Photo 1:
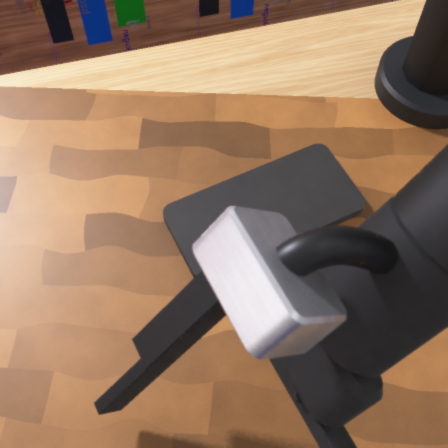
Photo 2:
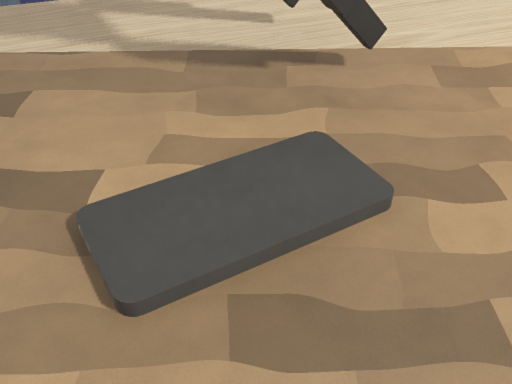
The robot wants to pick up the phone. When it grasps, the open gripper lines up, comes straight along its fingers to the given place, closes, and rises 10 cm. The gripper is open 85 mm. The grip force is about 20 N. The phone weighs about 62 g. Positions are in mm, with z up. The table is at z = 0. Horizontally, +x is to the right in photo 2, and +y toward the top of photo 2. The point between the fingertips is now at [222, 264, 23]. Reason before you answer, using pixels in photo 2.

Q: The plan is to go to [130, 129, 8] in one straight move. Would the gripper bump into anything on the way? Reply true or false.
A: Path of the gripper's tip: [334, 17] to [193, 132]
Height above the table: 23 mm to 8 mm
After 121 mm, a finger hits the phone at [273, 143].
Answer: true
